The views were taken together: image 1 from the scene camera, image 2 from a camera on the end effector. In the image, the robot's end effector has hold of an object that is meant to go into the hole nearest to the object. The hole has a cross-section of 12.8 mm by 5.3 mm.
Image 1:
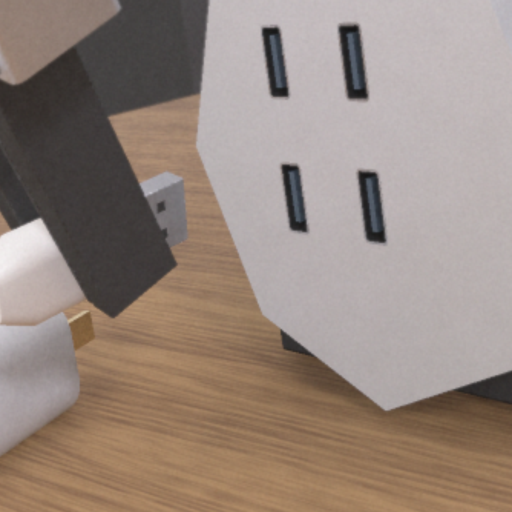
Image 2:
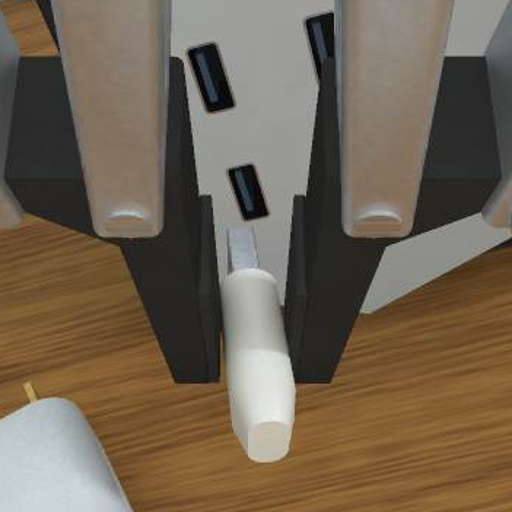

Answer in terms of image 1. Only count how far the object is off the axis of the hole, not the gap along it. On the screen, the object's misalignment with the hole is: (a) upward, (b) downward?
(a) upward
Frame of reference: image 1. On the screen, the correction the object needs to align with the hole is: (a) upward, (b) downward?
(b) downward
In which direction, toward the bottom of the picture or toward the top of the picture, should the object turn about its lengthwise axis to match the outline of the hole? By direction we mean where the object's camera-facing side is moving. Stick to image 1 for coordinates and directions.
up
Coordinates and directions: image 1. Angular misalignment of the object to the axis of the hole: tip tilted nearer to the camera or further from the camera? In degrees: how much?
further, 3°
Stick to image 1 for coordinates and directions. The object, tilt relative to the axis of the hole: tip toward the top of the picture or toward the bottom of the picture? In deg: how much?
up, 7°
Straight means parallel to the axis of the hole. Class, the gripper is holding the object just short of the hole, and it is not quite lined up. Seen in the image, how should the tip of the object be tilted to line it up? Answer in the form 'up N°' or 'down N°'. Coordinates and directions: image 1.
down 7°
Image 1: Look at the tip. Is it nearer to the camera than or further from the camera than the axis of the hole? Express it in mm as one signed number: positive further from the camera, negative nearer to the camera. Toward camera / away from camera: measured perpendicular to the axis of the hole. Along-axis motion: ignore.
-1.1
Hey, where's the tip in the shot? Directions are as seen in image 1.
(177, 205)
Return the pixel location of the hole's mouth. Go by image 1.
(294, 198)
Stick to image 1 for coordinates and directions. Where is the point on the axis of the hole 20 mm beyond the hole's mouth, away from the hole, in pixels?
(209, 224)
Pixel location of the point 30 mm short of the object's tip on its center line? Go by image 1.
(39, 270)
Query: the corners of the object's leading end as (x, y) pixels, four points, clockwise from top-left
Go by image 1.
(166, 170), (184, 177), (189, 239), (171, 231)
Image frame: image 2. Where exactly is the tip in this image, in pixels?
(240, 252)
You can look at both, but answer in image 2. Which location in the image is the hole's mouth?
(248, 193)
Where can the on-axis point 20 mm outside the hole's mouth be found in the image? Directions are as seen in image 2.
(248, 253)
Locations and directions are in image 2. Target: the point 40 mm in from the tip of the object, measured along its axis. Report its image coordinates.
(268, 441)
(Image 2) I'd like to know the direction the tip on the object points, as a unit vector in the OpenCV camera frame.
[-0.11, -0.73, 0.67]
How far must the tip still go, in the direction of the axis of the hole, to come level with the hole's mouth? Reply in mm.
25.7 mm
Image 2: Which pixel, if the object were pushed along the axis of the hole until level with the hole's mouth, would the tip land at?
(241, 172)
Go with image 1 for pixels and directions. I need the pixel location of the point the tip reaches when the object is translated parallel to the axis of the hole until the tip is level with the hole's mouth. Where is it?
(290, 172)
